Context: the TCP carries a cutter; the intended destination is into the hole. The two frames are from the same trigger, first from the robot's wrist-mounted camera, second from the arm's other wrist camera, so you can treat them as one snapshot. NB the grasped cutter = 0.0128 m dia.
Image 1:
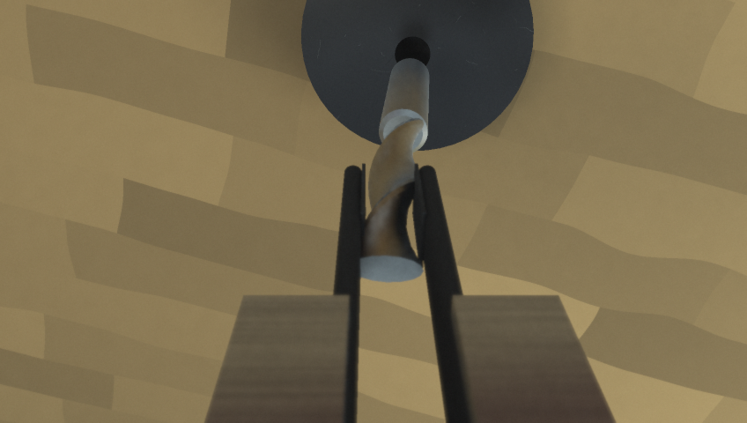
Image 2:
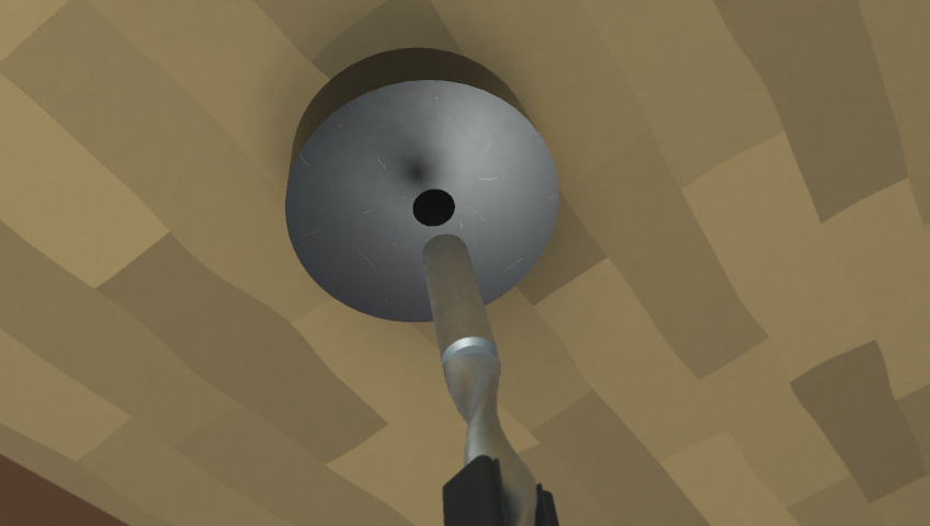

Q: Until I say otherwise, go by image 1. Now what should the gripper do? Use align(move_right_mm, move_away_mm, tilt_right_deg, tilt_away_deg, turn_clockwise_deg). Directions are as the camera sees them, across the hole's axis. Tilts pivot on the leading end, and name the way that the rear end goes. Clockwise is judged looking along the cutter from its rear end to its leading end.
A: align(0.0, 0.1, 0, 0, 0)
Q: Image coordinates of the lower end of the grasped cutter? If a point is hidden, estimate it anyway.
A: (410, 76)
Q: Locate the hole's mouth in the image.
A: (412, 54)
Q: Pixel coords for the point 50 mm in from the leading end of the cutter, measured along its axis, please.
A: (402, 139)
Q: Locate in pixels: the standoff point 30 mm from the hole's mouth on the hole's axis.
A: (409, 81)
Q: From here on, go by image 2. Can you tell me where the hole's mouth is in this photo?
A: (433, 208)
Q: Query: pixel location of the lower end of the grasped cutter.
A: (444, 251)
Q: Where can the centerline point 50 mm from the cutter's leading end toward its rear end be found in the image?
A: (473, 373)
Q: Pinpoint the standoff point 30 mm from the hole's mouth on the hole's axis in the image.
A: (446, 260)
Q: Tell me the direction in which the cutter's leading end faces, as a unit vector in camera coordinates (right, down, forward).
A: [-0.15, -0.53, 0.83]
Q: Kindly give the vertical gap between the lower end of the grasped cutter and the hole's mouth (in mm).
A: 25.4 mm
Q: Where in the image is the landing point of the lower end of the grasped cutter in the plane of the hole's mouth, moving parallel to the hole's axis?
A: (433, 208)
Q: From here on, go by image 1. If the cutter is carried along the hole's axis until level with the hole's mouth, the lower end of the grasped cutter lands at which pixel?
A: (412, 54)
